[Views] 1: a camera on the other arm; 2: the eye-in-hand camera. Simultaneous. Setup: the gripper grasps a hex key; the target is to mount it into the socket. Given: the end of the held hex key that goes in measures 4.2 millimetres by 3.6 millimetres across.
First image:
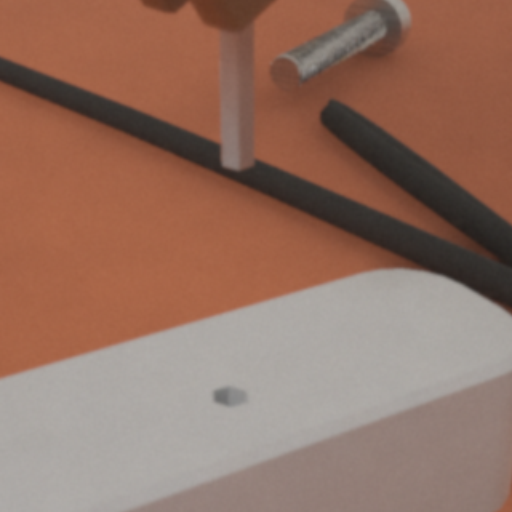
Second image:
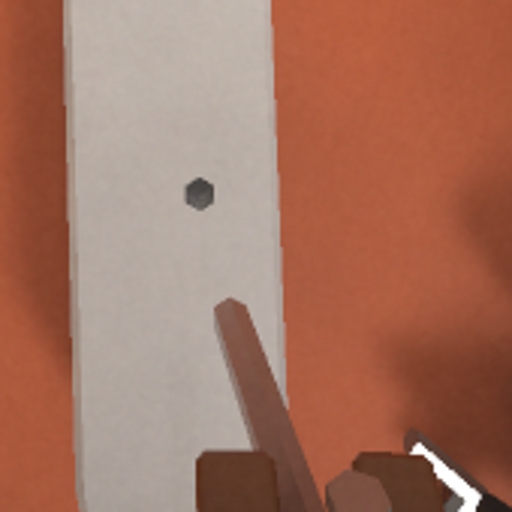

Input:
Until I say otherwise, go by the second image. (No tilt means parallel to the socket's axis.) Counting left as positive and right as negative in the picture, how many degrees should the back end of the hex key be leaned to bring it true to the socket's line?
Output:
4°
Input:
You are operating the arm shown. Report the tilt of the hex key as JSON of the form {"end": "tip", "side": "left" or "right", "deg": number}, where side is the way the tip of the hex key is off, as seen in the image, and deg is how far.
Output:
{"end": "tip", "side": "left", "deg": 4}
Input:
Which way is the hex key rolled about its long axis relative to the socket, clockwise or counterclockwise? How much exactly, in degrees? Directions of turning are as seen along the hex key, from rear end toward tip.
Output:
0°
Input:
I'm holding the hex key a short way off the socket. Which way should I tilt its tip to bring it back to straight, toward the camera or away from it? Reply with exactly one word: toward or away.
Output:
away
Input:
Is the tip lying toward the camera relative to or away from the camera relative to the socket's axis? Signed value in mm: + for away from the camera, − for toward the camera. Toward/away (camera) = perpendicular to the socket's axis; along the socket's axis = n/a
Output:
0.1
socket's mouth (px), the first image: [230, 396]
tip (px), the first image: [237, 162]
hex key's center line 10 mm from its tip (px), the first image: [237, 84]
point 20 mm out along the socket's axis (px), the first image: [235, 255]
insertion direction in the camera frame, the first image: [0.01, 0.90, 0.43]
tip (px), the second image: [229, 314]
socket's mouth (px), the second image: [199, 194]
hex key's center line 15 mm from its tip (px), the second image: [266, 420]
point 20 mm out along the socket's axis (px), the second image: [215, 260]
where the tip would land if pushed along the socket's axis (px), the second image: [200, 194]
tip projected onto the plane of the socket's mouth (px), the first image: [230, 396]
